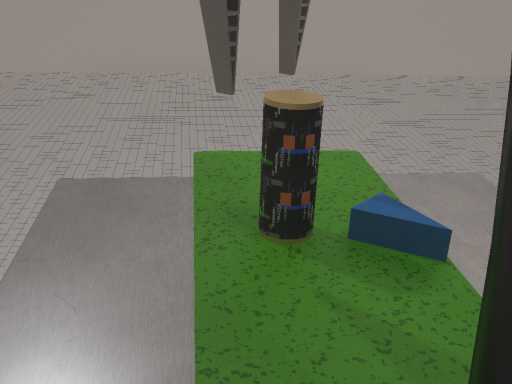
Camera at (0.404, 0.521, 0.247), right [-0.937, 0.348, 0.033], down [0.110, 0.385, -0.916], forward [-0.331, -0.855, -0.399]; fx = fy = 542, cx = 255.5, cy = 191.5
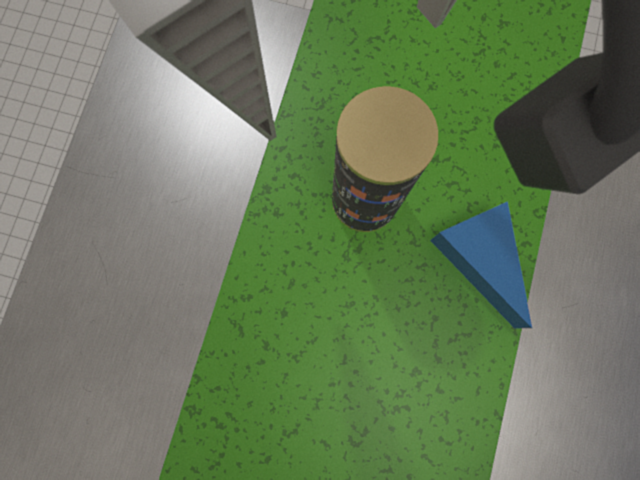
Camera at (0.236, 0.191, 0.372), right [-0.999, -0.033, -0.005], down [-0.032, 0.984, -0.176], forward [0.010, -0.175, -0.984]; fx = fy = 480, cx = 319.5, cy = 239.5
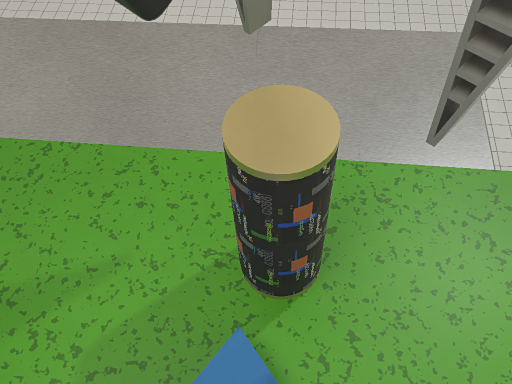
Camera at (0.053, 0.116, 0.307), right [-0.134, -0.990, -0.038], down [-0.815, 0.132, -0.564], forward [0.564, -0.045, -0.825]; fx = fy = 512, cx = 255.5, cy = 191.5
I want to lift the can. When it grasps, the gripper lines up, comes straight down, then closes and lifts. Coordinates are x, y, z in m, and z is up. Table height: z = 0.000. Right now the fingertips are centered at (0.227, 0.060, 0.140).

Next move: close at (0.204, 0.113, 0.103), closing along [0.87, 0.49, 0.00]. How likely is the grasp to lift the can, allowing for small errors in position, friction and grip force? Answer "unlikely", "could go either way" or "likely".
could go either way
